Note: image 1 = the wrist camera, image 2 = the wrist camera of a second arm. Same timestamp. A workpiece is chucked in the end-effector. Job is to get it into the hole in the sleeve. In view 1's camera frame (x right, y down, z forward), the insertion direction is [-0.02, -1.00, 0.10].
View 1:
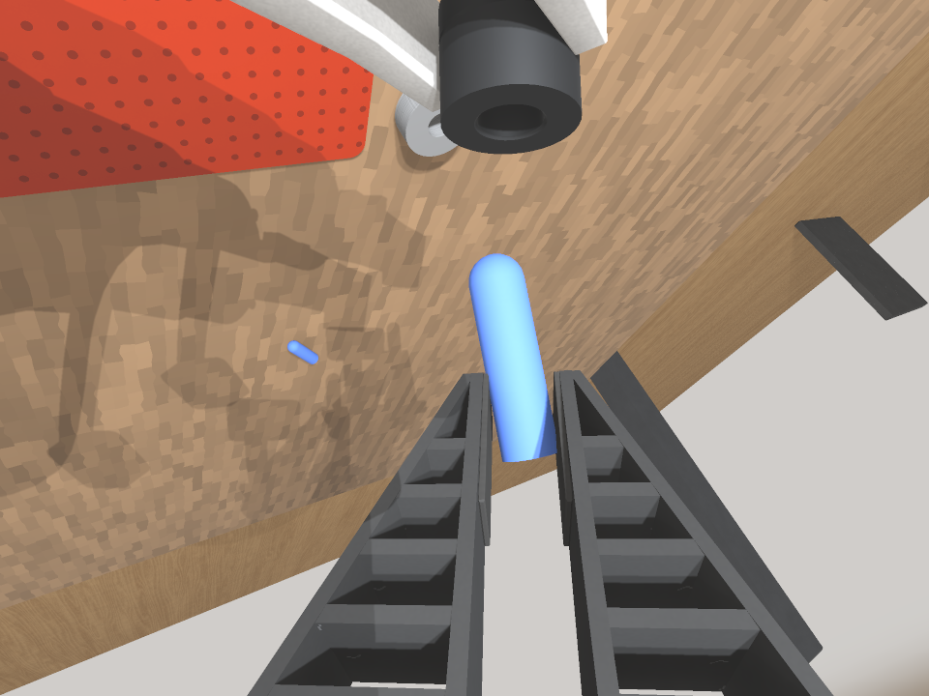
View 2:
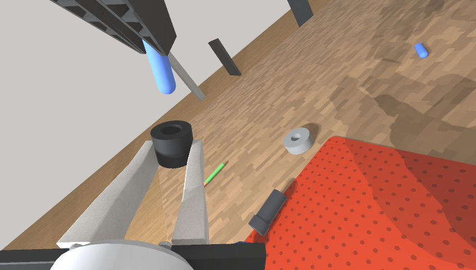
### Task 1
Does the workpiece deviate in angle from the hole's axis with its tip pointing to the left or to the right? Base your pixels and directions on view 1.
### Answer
left

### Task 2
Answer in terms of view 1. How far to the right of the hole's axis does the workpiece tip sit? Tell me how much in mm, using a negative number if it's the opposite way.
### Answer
-4.6

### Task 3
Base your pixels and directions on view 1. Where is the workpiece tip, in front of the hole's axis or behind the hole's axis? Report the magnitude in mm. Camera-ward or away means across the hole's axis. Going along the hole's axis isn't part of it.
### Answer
0.3 mm behind

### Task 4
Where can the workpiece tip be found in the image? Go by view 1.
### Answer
x=491, y=255

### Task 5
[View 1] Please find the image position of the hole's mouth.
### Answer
x=510, y=123

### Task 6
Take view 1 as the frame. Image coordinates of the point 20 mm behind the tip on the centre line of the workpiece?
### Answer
x=510, y=354

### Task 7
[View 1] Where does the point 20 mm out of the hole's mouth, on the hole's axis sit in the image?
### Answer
x=513, y=219

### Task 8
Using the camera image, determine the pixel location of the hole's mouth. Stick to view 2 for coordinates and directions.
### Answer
x=171, y=129

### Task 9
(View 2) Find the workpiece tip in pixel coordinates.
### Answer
x=169, y=93

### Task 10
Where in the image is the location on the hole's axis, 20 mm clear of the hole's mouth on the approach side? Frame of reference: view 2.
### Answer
x=165, y=102

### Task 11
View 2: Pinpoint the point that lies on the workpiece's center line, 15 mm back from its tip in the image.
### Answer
x=162, y=69

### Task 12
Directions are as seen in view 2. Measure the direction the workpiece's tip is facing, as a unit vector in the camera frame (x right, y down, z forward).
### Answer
[0.16, 0.89, 0.43]

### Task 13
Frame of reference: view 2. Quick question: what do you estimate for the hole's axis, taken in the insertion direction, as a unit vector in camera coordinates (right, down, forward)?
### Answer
[0.02, 0.86, 0.51]

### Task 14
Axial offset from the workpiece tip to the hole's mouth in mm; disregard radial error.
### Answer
26.9 mm

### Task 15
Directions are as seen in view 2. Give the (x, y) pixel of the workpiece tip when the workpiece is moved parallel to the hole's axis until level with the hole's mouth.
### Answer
x=176, y=130

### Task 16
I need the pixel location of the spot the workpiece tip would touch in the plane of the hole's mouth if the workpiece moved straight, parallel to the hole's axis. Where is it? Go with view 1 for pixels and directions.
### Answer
x=487, y=125

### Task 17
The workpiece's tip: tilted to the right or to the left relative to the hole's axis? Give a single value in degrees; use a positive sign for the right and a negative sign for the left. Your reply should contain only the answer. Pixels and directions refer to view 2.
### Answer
6

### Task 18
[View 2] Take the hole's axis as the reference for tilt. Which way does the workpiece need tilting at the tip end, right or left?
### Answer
Left
